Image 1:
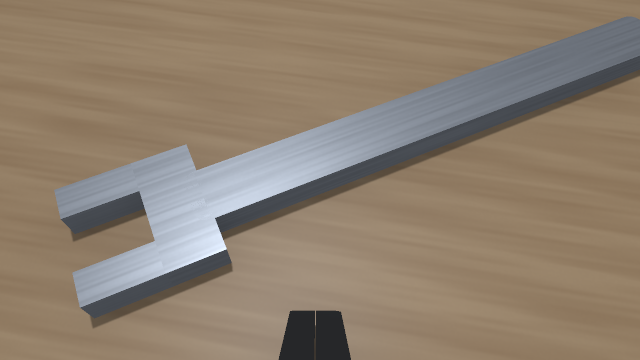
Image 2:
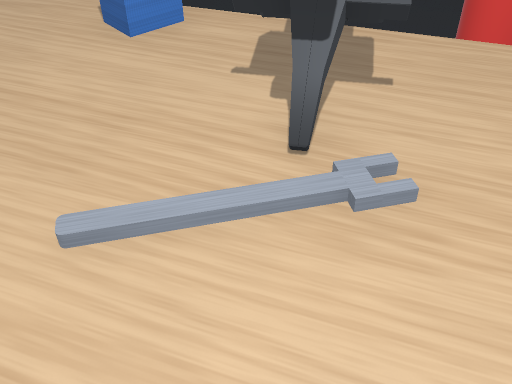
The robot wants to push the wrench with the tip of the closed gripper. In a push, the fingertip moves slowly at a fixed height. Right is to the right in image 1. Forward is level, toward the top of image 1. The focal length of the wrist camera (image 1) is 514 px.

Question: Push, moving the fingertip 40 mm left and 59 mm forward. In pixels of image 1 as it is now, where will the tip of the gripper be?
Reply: (179, 120)

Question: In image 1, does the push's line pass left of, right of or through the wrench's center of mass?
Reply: Left of it

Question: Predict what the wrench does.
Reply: It slides, and turns clockwise by about 25° (seen from above).

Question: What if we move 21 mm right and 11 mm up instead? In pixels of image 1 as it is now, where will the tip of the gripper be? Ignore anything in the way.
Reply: (413, 307)
